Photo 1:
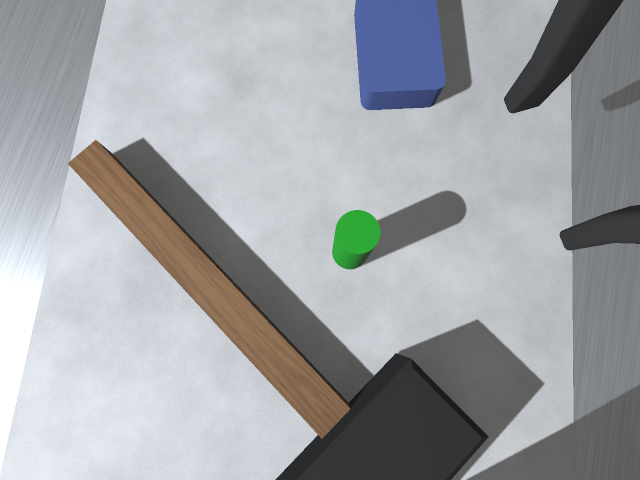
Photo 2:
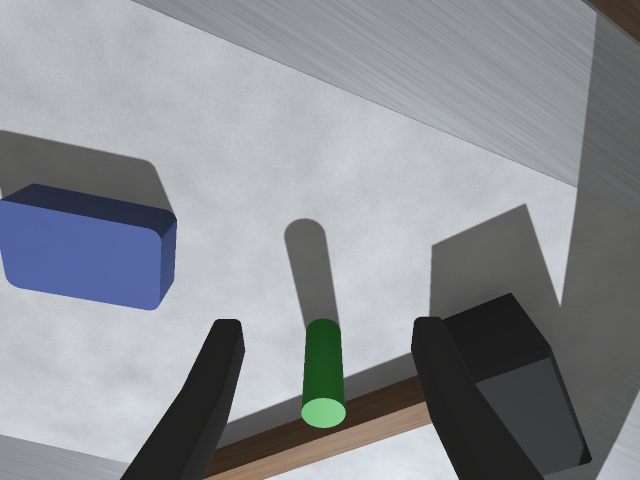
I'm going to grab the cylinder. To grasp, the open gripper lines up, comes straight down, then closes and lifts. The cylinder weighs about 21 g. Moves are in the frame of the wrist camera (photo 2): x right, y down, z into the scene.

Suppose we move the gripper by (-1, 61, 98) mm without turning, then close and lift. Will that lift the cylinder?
No.

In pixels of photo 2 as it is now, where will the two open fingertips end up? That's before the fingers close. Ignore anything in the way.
(275, 399) and (370, 398)

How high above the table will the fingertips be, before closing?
37 mm
